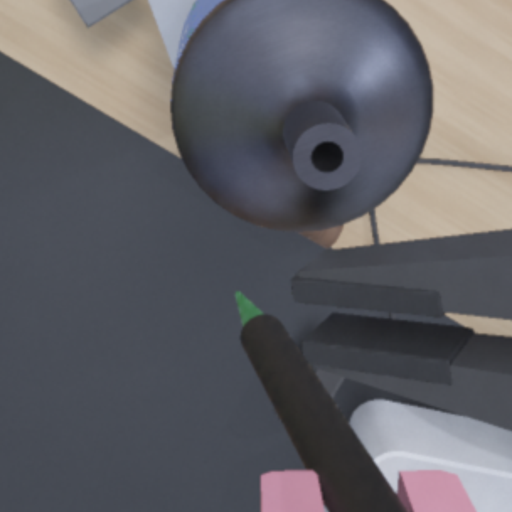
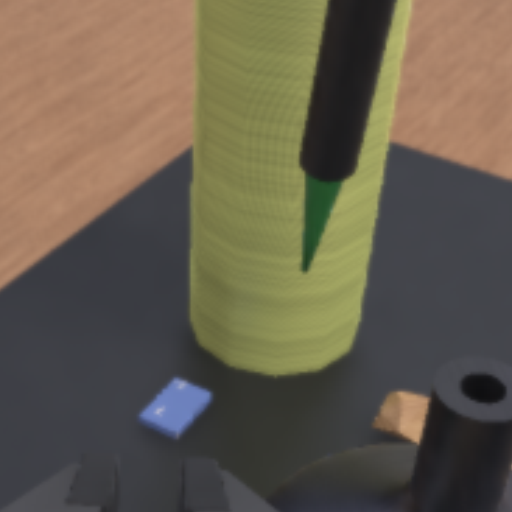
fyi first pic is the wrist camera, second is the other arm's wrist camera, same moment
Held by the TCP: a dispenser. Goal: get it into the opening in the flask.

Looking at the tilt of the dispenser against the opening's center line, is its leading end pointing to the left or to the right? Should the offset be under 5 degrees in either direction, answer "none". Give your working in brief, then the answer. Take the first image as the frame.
Leading end at [238, 294]
50 mm back along its center line: [316, 426]
If it were straight, that would be at [252, 455]
The difference has a component of 68.5 px to the right
At about 7.75 px/mm, that's 68.5 / 7.75 = 8.8 mm
Its tail end leans asin(8.8 / 50) = 10° that way, so its leading end points to the left
Answer: Left

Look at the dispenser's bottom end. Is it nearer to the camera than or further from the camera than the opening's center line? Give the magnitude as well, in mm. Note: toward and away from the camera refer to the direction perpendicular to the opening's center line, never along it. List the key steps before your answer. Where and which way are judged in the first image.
The first image: leading end at [238, 294], opening at [327, 157]
The second image: leading end at [304, 270], opening at [483, 388]
Let g be the gap along the axis, d the offset away from the first image's camera, and s the offset to the right in the first image
s ≈ -21.9 mm
In the first image it looks 15.1 mm out along the axis: 0.3 g + 0.93 d + 0.22 s = 15.1
In the second image it looks 10.2 mm out along the axis: 0.76 g - 0.26 d - 0.59 s = 10.2
Solving: g = 3.4 mm, d = 20.3 mm
Answer: 20.3 mm further

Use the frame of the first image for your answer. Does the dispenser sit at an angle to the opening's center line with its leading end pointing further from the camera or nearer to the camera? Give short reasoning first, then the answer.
If it were straight, the dispenser would be seen about 24° from end-on
It's seen about 23° from end-on
Its tail end leans 24 - 23 = 1° nearer to the camera, so its leading end points further from the camera
Answer: Further
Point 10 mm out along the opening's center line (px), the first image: [335, 172]
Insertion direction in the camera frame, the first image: [0.00, -0.27, 0.96]
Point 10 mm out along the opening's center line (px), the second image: [499, 328]
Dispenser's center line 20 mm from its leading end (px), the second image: [328, 161]
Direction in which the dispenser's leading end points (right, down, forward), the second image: [-0.02, 0.61, 0.79]
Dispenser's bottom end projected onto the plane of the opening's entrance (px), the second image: [302, 289]
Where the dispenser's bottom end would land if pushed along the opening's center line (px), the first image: [237, 286]
